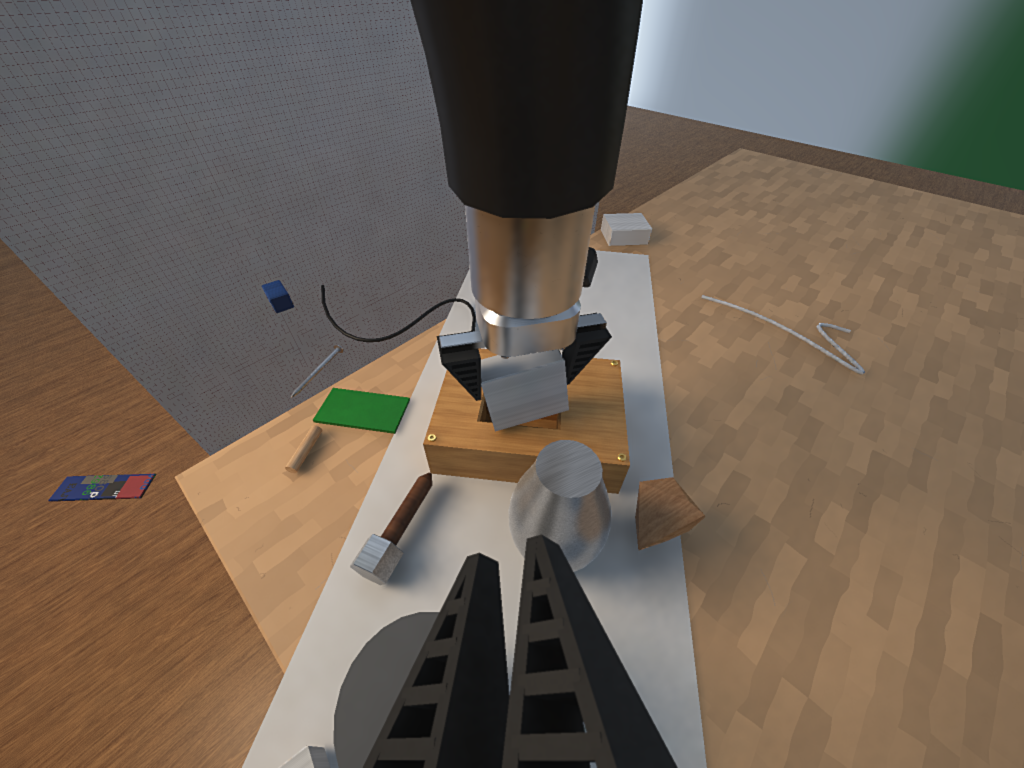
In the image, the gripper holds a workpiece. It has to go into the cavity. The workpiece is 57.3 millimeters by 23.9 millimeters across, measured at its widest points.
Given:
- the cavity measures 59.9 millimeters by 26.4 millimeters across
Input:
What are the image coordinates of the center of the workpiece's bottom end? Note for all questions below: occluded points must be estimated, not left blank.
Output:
(528, 410)
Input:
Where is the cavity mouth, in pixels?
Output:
(520, 410)
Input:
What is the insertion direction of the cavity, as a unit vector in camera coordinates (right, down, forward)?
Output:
[-0.01, 0.68, 0.73]
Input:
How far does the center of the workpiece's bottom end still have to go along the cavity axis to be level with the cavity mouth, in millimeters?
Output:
6 mm
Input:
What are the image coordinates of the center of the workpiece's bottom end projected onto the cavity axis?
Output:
(520, 405)
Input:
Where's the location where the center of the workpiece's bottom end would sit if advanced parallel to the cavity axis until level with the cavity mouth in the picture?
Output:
(527, 415)
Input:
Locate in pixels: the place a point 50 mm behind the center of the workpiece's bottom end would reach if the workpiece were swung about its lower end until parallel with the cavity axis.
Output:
(530, 362)
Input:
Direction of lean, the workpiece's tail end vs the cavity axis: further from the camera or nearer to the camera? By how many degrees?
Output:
further, 1 degree
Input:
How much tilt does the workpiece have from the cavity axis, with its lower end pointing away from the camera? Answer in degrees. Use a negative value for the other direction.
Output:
-1
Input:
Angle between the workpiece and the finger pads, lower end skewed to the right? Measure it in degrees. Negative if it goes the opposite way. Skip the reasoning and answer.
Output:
9
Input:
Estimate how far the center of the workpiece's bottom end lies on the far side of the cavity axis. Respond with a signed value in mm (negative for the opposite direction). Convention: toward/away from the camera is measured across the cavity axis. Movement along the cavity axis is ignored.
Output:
-4
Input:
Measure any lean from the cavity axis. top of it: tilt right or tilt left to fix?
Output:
right
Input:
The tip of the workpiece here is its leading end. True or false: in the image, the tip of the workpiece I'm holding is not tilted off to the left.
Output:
True
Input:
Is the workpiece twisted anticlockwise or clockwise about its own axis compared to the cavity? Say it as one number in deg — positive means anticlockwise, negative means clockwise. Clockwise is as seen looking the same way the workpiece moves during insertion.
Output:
20
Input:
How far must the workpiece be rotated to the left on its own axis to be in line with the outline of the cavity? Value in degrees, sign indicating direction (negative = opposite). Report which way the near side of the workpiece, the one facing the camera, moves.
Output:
20
